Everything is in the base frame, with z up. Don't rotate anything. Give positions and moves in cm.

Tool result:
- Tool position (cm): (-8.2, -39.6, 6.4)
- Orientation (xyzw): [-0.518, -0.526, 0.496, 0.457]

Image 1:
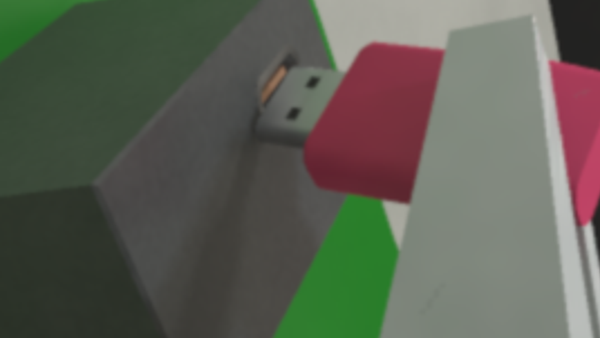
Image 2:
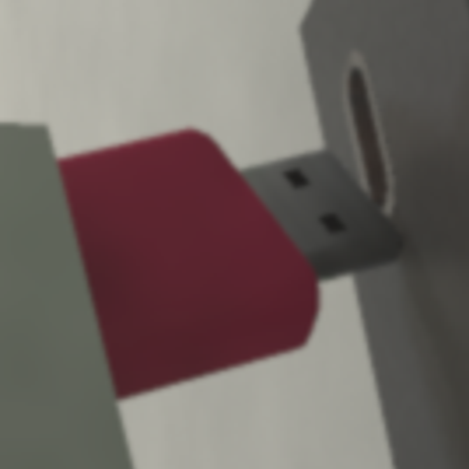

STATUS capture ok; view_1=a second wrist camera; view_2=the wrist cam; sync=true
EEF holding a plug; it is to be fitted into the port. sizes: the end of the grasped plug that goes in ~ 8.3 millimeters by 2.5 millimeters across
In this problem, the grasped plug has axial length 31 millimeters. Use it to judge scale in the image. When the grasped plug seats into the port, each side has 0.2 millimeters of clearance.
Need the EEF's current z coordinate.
6.4
